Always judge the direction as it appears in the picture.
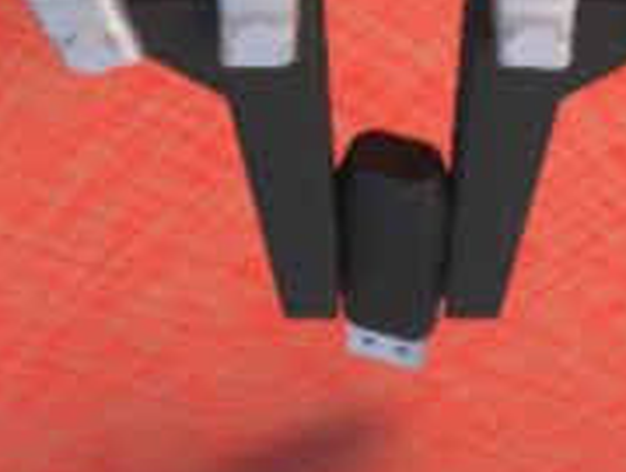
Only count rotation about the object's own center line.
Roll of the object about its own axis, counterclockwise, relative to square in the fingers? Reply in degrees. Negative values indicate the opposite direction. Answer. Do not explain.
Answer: -17

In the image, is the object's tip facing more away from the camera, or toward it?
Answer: Away
